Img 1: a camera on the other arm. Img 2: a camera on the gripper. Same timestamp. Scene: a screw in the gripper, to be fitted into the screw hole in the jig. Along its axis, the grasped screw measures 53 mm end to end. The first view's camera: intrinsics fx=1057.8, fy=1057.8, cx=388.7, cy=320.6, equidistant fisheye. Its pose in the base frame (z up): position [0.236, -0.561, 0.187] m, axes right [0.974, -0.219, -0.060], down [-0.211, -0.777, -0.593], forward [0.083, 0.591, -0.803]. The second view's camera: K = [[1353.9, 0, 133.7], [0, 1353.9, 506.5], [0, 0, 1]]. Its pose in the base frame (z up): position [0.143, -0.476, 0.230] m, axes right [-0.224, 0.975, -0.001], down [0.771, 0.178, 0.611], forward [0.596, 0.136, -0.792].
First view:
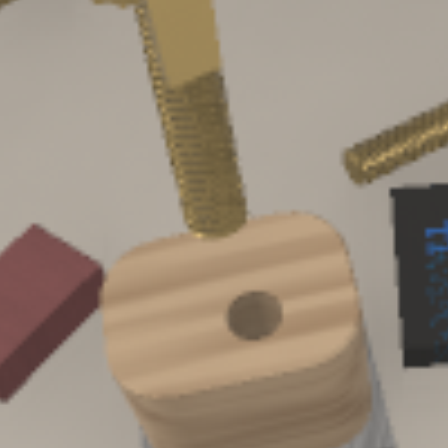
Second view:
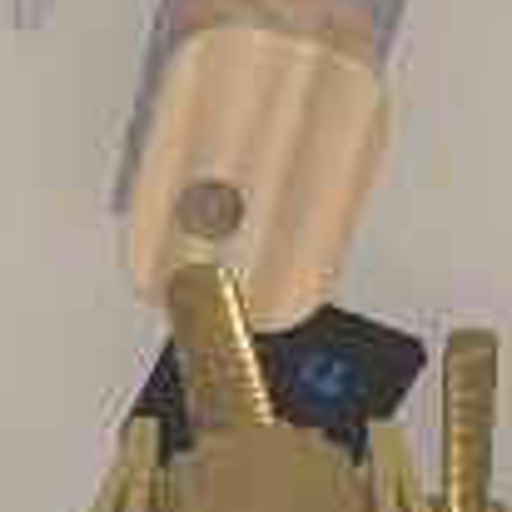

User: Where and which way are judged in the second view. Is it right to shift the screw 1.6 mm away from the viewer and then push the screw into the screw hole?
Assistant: Not yet. Tilt the screw's back end 10.4° to the left and 3.6° toward the viewer, pivoting on its tip. Then make that move, and push it straight in.
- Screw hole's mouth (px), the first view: (254, 315)
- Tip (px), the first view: (217, 219)
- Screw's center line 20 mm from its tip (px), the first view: (194, 114)
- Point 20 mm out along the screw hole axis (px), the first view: (236, 249)
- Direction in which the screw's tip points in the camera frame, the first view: [0.05, 0.68, 0.73]
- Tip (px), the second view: (200, 289)
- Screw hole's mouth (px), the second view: (210, 209)
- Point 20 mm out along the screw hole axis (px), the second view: (204, 269)
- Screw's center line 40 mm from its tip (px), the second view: (247, 479)
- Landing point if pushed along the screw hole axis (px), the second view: (209, 199)
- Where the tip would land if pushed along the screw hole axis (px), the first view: (246, 319)
